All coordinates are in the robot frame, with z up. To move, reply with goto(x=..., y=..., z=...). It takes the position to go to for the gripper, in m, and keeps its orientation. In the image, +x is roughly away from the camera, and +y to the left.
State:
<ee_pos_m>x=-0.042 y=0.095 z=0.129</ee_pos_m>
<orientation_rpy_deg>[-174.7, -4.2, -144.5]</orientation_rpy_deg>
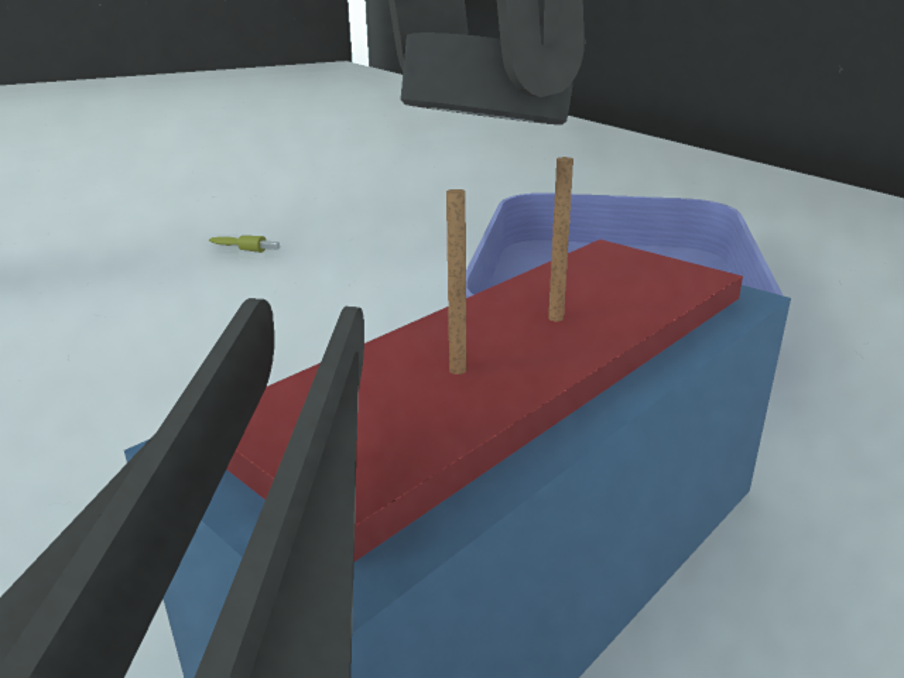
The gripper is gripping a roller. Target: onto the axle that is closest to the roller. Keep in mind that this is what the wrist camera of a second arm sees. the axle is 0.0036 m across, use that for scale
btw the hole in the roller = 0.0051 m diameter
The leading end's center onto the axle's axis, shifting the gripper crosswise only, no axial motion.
goto(x=-0.050, y=0.100, z=0.129)

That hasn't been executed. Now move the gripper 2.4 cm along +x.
goto(x=-0.018, y=0.095, z=0.129)

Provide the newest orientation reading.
[-174.7, -4.2, -144.5]
